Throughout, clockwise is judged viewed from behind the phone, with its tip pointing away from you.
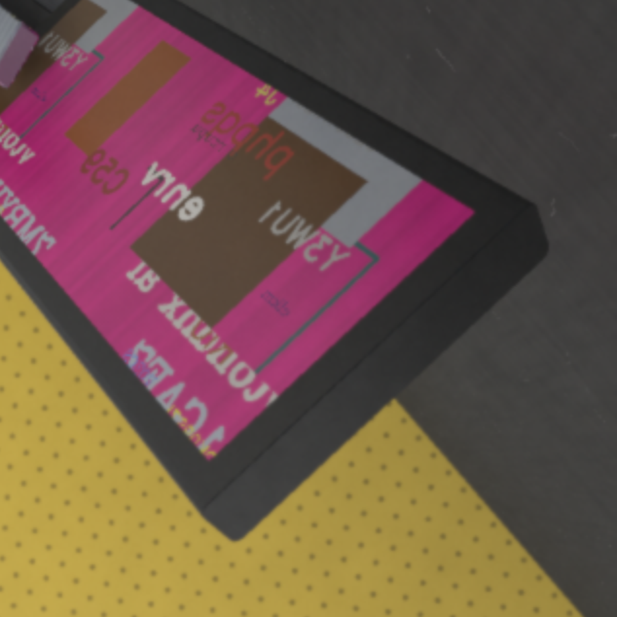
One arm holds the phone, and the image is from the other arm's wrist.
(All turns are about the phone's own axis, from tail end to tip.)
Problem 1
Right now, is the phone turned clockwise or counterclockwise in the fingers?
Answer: Counterclockwise

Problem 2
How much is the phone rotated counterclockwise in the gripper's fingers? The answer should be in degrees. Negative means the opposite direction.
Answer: 16
